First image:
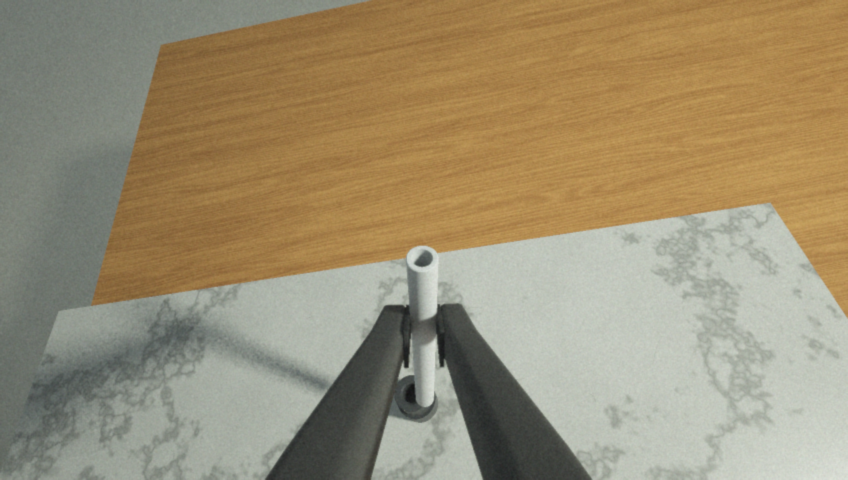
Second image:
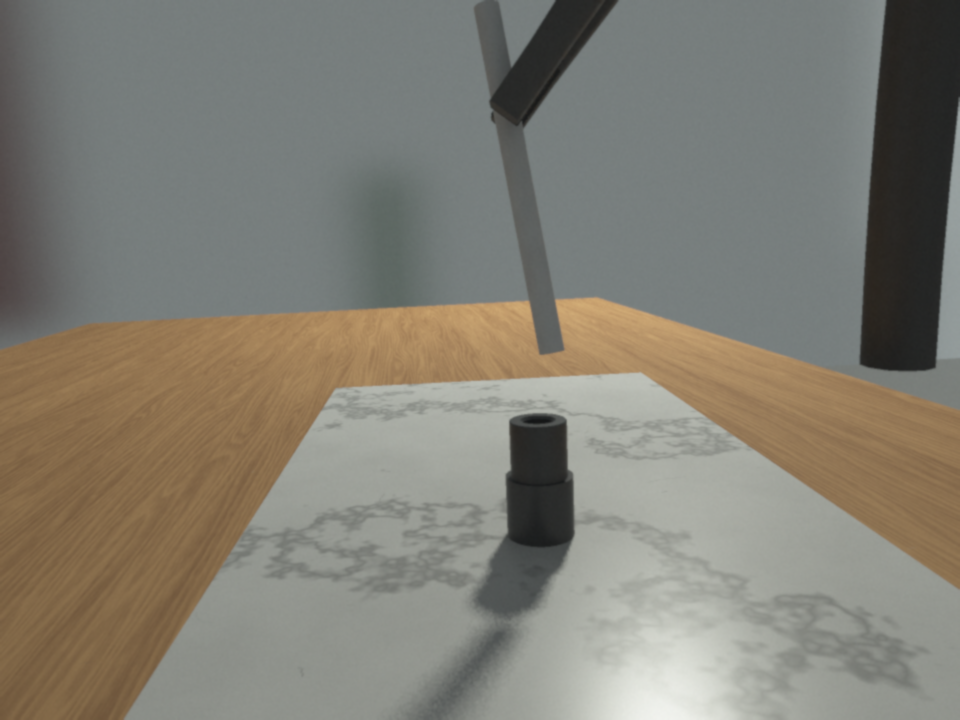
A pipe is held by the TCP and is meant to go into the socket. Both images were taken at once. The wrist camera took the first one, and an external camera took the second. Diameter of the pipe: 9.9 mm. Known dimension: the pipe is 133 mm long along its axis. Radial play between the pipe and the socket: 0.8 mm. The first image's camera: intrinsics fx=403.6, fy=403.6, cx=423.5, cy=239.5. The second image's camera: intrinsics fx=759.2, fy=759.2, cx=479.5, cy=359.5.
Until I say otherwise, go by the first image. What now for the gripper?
Tilt the pipe's top 6 degrees left and 9 degrees down in the image, pivoting on its leading end. Shift the pipe 10.9 mm left and 6.4 mm up in the image. Then guide it straight in.
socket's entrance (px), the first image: [411, 392]
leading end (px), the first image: [424, 397]
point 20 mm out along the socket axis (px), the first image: [406, 387]
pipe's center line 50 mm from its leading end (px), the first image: [424, 363]
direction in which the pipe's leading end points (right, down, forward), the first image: [0.01, 0.62, 0.78]
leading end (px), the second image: [552, 352]
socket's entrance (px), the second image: [537, 419]
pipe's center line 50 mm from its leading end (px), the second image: [527, 224]
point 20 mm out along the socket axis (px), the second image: [536, 367]
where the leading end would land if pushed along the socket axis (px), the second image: [553, 412]
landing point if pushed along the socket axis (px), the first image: [429, 403]
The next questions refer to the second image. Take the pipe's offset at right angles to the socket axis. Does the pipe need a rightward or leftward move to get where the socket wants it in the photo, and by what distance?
Leftward, 6.1 mm
